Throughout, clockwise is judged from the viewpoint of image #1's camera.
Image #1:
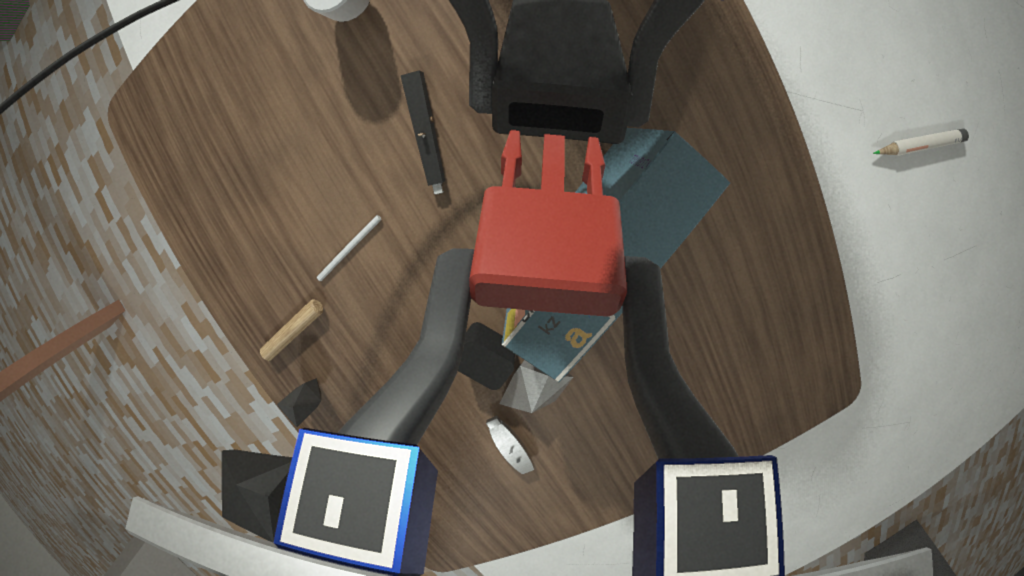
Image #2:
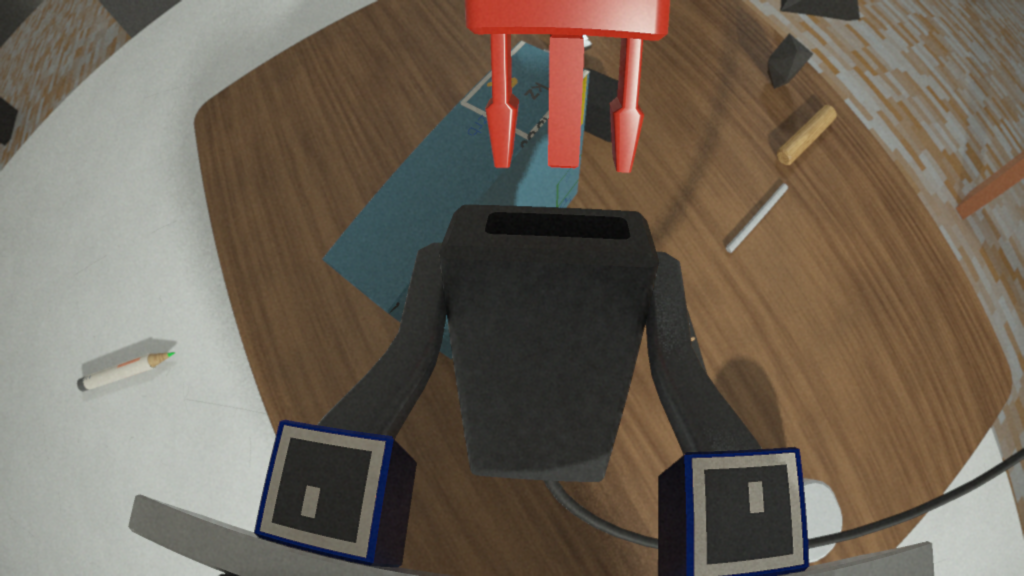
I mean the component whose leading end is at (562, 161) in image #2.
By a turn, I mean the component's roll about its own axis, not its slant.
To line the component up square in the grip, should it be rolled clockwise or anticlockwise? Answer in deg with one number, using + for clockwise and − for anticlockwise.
-3

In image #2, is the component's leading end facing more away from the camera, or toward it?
Away
